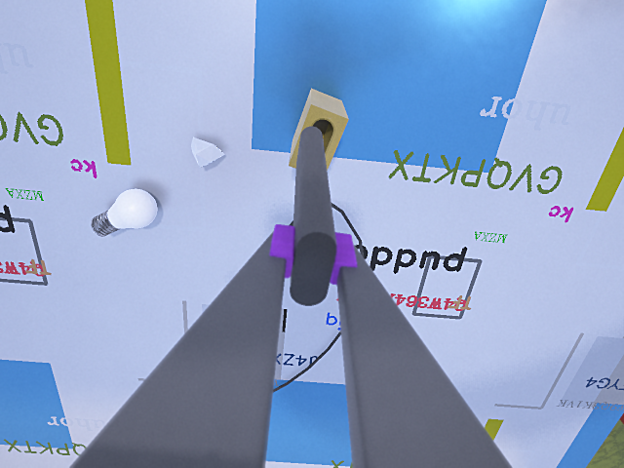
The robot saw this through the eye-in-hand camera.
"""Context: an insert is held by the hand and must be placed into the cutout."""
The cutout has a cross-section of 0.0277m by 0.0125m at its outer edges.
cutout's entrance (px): [317, 143]
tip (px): [309, 151]
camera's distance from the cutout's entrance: 23.7 cm
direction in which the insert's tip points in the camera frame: [-0.02, -0.50, 0.87]
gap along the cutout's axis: 22 mm
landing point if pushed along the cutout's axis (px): [309, 140]
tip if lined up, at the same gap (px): [318, 154]

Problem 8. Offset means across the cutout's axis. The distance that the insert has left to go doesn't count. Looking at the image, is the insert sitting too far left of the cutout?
Yes

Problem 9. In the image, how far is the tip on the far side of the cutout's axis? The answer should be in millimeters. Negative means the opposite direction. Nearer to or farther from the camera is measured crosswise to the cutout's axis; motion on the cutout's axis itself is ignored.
-2

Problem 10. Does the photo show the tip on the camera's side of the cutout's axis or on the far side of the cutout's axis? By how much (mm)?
camera's side, 2 mm

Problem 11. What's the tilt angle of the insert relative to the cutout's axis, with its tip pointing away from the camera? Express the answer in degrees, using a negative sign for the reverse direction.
-2

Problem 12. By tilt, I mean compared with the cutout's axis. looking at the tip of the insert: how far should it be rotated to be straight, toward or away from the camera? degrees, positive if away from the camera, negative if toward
+2°

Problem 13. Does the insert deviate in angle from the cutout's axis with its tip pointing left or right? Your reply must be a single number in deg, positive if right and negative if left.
-1

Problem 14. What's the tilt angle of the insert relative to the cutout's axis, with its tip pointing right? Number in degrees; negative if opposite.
-1

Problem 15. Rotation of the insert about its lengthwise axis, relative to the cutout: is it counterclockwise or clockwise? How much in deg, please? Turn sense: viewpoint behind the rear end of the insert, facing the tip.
counterclockwise, 12°

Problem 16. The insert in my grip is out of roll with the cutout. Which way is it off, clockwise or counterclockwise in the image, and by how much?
Counterclockwise, by 12°.

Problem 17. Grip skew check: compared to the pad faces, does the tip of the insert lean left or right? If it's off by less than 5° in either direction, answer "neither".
neither
